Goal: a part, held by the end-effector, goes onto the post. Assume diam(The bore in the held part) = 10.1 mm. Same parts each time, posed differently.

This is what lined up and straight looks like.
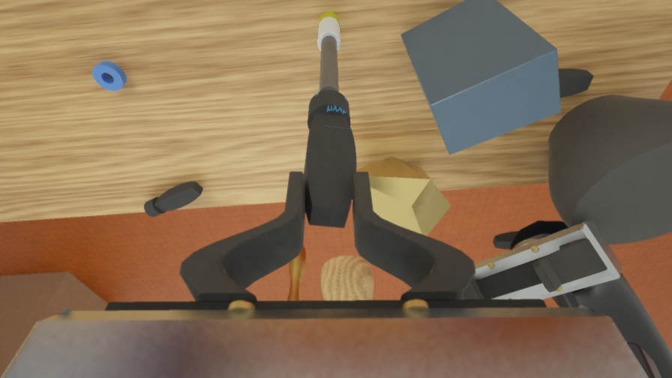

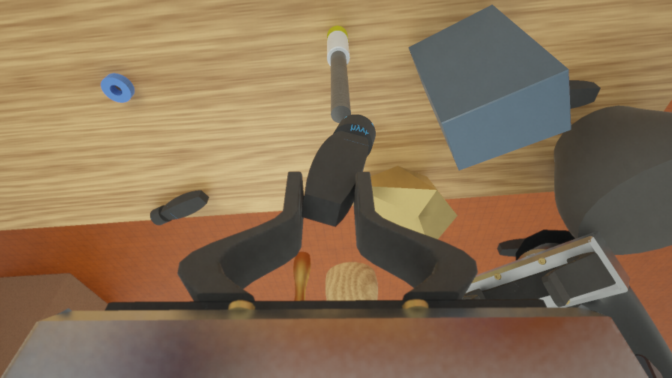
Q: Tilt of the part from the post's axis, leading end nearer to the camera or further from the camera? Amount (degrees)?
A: further, 14°
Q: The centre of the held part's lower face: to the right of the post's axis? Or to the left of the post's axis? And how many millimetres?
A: right, 6.6 mm
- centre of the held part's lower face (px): (356, 132)
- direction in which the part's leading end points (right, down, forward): [0.22, -0.51, 0.83]

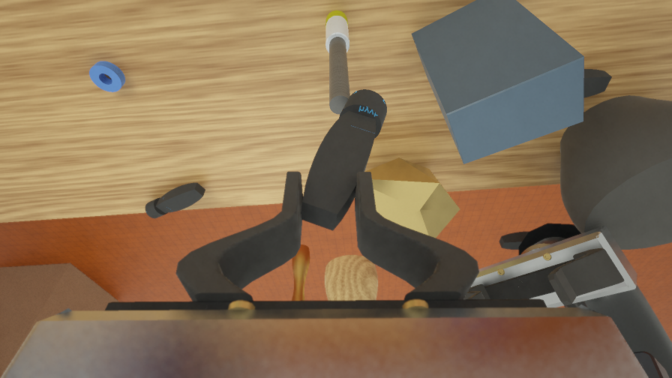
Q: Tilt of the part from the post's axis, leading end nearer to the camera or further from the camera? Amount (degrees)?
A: further, 2°
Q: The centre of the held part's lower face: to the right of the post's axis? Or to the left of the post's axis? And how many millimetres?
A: right, 11.6 mm
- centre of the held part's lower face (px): (366, 108)
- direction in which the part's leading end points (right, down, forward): [0.30, -0.69, 0.66]

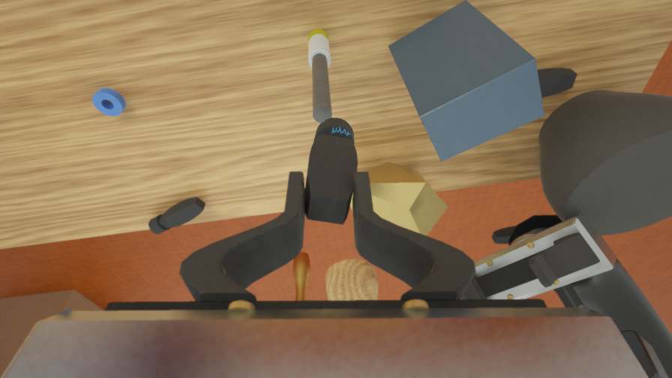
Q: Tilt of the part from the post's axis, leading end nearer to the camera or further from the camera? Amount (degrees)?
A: further, 15°
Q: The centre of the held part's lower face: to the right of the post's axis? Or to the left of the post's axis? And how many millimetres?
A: right, 5.2 mm
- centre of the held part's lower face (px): (334, 136)
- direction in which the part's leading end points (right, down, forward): [0.03, -0.49, 0.87]

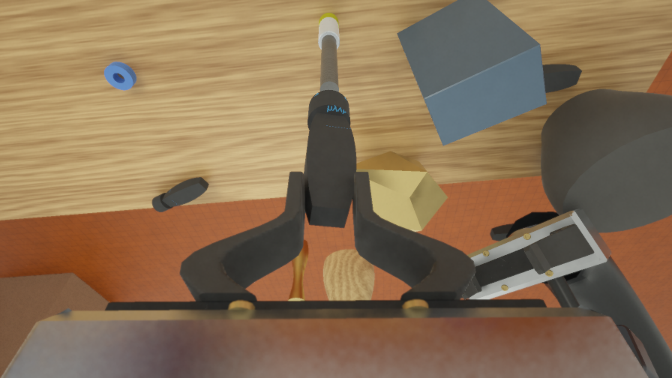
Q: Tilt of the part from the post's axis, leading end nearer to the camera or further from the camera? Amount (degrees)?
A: 0°
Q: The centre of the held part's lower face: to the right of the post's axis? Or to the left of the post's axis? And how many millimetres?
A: left, 0.3 mm
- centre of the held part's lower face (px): (329, 108)
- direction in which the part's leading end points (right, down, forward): [-0.01, -0.70, 0.71]
